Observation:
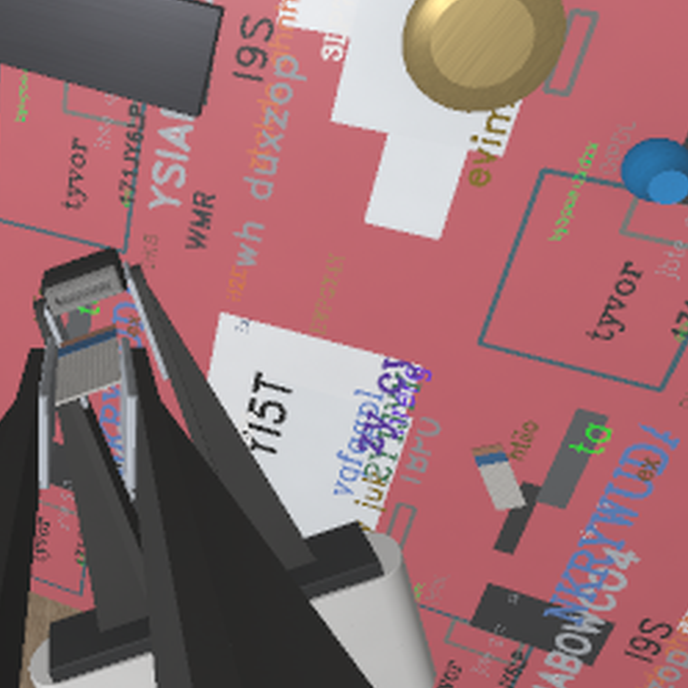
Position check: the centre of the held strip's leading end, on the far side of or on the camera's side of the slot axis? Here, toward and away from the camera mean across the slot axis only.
Far side
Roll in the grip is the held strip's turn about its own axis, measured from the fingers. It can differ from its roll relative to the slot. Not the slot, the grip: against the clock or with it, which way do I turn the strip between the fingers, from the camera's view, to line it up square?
with
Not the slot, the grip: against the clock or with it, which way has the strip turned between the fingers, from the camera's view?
against
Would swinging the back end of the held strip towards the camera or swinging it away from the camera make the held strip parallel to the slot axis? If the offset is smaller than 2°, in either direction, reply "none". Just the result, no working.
none
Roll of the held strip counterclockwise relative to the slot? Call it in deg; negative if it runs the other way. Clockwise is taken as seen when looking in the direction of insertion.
0
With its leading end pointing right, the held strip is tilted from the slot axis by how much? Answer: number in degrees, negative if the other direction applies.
0
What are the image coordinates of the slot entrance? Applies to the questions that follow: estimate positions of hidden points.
(83, 293)
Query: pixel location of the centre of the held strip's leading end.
(88, 335)
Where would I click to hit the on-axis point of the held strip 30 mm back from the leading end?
(88, 379)
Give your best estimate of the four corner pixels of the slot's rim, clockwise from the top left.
(55, 299), (109, 280), (111, 287), (58, 306)
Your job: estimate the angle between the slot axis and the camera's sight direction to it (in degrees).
15°
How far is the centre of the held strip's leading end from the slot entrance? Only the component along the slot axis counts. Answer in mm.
Hard to tell when looking along the axis: probably 11 to 35 mm. A look from the side would help.
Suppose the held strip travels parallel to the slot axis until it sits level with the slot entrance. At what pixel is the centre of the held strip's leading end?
(88, 304)
